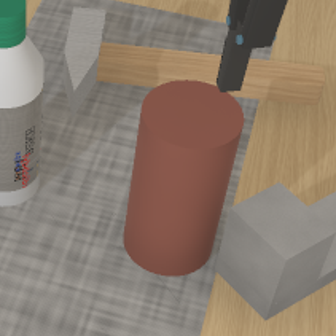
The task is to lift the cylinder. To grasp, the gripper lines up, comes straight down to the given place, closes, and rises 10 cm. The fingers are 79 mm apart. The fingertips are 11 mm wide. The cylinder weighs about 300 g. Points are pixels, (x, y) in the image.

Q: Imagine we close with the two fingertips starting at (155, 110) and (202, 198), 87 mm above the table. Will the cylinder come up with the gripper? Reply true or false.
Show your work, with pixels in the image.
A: Way in: clear.
The fingers overlap it by 30 mm from their tips.
Width at the pads: 59 mm
Once gripped, the pads press on it head-on.
Weight: about 300 g
Center of mass: (179, 181), 5 mm horizontally from the middle of where it's gripped
The pads can hold that.
Answer: true
